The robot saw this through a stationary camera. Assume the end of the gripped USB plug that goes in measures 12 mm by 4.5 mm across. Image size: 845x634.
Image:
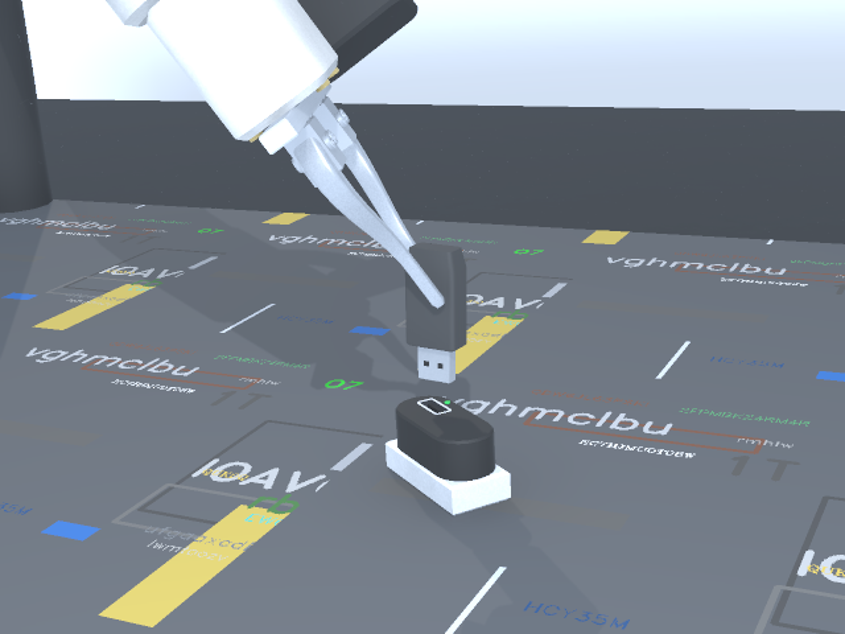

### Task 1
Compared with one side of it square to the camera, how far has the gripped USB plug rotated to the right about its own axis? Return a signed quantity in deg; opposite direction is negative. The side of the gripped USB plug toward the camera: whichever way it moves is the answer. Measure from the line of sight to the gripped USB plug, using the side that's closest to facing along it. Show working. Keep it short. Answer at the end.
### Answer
Across its tip, its midline runs from (421, 376) to (452, 382)
Square to the camera, that would run from (418, 379) to (455, 378)
So it's rolled about 30° to the left
Answer: -30
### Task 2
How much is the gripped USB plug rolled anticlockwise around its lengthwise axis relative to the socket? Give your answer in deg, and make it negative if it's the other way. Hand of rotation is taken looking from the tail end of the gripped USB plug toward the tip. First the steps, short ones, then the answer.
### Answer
Across its tip, its midline runs from (421, 376) to (452, 382)
Matched to the socket, that would run from (428, 374) to (445, 384)
So it's rolled about 31° anticlockwise
Answer: 31
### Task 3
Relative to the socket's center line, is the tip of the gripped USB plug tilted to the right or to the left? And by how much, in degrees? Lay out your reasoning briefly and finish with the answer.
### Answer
Tip at (437, 379)
30 mm back along its center line: (435, 291)
If it were straight, that would be at (431, 292)
The difference has a component of 4.1 px to the right
At about 3.09 px/mm, that's 4.1 / 3.09 = 1.3 mm
Its tail end leans asin(1.3 / 30) = 2° that way, so its tip points to the left
Answer: Left, 2°
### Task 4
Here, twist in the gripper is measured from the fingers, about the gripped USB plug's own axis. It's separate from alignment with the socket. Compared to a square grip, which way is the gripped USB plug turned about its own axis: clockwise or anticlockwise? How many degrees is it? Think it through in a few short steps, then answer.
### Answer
Across its tip, its midline runs from (421, 376) to (452, 382)
Square in the fingers, that would run from (418, 379) to (455, 379)
So it's rolled about 29° clockwise
Answer: Clockwise, 29°
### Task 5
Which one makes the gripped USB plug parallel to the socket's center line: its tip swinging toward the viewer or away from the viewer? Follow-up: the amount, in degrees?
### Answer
Away, 1°
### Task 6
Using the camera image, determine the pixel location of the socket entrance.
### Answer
(434, 406)
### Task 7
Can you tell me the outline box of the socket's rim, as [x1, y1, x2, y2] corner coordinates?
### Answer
[419, 399, 449, 413]
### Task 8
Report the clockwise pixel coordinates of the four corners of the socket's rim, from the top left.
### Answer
(419, 402), (431, 399), (449, 410), (436, 413)
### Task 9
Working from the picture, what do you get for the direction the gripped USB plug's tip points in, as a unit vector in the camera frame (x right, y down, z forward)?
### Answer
[0.02, 0.96, 0.28]
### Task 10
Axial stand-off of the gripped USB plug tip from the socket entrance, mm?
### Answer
9.6 mm
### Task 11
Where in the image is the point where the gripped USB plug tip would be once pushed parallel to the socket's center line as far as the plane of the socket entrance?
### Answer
(438, 406)
